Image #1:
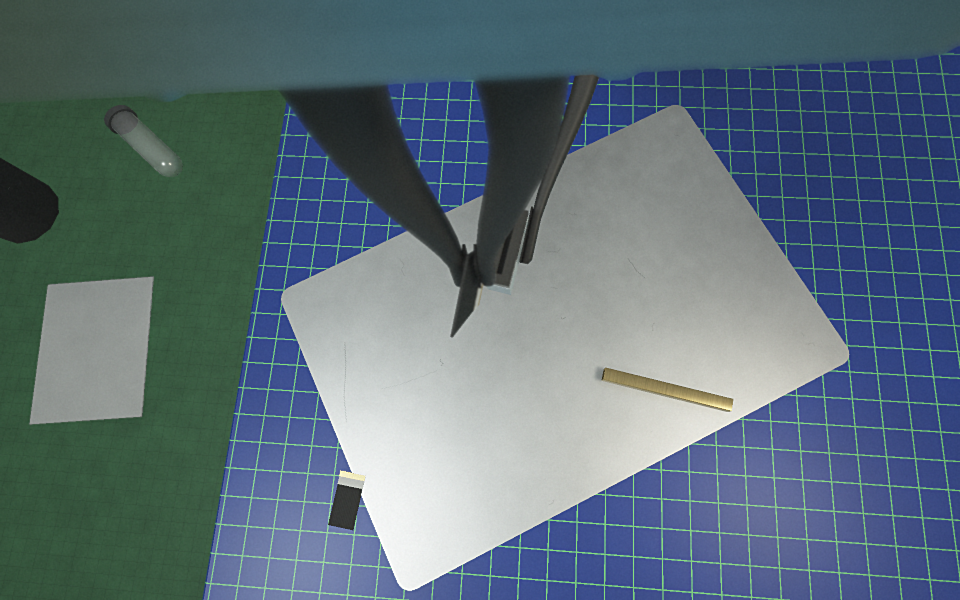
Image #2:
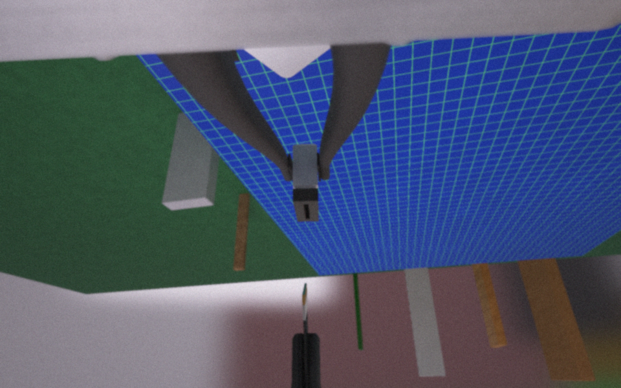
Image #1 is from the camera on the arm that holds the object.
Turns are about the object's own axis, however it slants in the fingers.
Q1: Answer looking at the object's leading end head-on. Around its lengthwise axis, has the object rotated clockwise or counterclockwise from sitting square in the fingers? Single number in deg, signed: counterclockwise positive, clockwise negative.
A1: 14
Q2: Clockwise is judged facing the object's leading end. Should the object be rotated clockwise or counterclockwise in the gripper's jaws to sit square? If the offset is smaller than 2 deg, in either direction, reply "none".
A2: clockwise
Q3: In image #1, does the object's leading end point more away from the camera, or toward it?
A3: away
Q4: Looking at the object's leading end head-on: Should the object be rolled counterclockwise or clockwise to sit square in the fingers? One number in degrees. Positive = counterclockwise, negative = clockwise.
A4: -14
